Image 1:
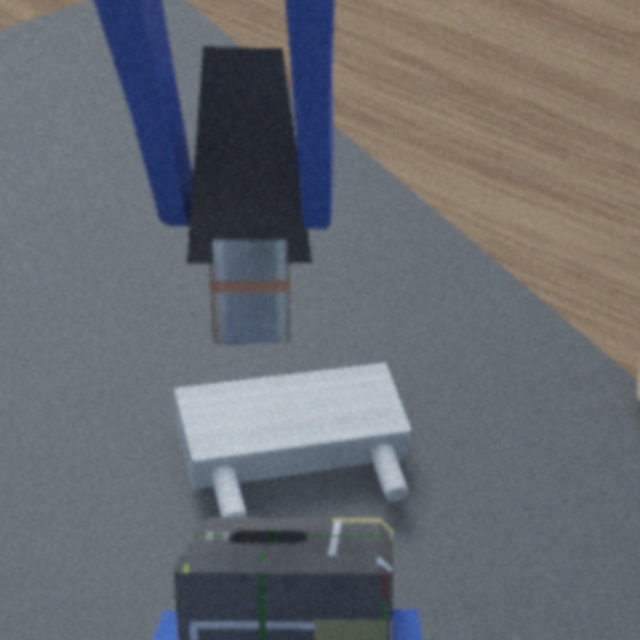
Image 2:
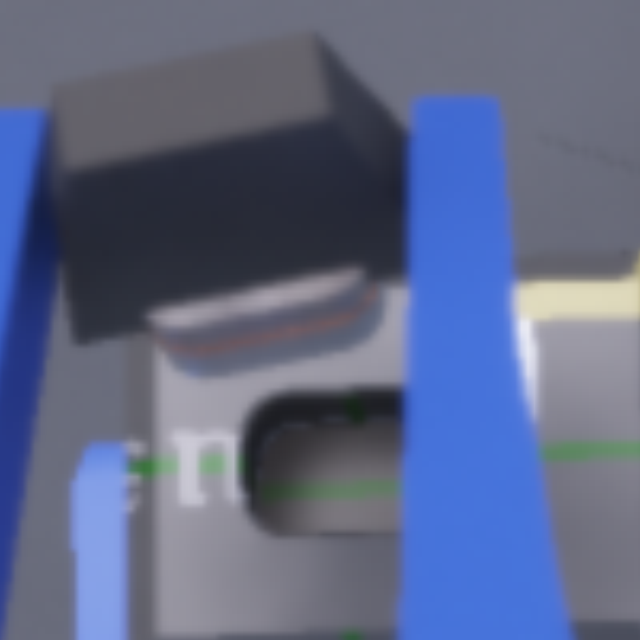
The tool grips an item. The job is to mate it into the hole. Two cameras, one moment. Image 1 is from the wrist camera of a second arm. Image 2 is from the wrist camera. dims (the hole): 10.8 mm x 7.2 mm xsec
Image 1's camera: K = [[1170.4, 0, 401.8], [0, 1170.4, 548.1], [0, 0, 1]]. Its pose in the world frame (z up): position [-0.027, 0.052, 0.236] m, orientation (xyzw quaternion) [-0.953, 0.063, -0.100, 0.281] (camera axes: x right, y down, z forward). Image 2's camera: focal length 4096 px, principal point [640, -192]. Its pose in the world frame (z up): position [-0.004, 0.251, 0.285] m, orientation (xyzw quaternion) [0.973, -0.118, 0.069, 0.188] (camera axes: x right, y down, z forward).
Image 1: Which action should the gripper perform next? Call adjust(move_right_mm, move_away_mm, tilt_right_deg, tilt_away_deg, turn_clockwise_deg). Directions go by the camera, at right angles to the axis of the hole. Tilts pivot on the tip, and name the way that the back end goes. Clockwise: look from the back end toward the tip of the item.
adjust(1.5, -3.9, 0, 0, 10)
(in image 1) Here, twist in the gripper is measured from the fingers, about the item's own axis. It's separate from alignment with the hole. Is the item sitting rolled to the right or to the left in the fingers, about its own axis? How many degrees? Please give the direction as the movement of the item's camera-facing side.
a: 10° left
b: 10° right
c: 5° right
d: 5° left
b
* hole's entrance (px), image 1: [268, 535]
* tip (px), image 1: [251, 340]
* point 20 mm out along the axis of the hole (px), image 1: [264, 393]
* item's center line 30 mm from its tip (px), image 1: [244, 106]
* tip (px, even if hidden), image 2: [268, 292]
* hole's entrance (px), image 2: [347, 460]
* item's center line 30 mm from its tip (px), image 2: [207, 142]
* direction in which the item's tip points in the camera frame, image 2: [-0.01, 0.31, 0.95]
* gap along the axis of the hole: 27 mm
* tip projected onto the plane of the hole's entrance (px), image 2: [308, 392]
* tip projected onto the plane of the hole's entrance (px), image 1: [257, 528]
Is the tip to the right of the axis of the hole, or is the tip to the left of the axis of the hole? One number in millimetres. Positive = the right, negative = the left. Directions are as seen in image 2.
-2
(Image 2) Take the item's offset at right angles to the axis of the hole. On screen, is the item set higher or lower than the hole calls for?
higher
